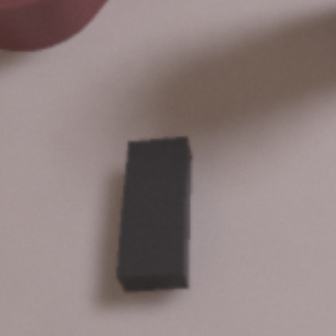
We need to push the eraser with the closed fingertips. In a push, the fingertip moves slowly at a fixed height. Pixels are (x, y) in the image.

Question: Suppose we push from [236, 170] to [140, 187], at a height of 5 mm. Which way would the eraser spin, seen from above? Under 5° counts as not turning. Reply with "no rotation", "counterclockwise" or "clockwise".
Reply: counterclockwise
